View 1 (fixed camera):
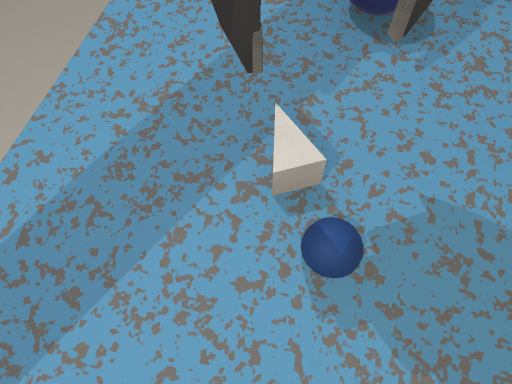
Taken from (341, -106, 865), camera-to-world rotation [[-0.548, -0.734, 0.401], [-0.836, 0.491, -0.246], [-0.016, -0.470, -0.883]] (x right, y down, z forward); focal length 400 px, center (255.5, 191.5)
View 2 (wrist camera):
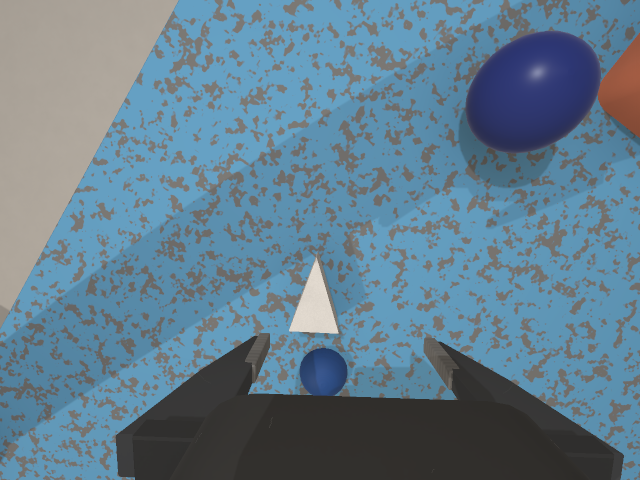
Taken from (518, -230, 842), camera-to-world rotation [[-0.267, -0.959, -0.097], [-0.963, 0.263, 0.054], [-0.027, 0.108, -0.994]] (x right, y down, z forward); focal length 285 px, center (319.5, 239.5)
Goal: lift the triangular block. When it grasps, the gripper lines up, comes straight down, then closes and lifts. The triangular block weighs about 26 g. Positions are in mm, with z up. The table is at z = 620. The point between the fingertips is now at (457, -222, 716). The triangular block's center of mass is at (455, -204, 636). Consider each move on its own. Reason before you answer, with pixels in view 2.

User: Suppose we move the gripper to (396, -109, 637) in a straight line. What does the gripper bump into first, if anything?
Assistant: Path of the gripper's tip: (346, 342) to (219, 402)
Height above the table: 96 mm to 17 mm
Nothing is in the way.
Answer: Nothing

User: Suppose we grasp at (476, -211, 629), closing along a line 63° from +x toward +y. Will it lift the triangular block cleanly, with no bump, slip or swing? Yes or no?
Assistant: Open fingertips: (272, 260) and (363, 279)
Their height above the table: 9 mm
Way in: clear.
The fingers overlap it by 22 mm from their tips.
Width at the pads: 10 mm
Once gripped, the pads press on it about 20° from head-on.
Weight: about 26 g
Center of mass: (315, 300), 22 mm horizontally from the middle of where it's gripped
The pads can hold that.
Answer: Yes

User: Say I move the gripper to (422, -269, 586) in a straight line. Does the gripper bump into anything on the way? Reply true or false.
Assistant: Path of the gripper's tip: (346, 342) to (396, 299)
Height above the table: 96 mm to -34 mm
After 72 mm, a finger hits the triangular block at (322, 308).
Answer: true
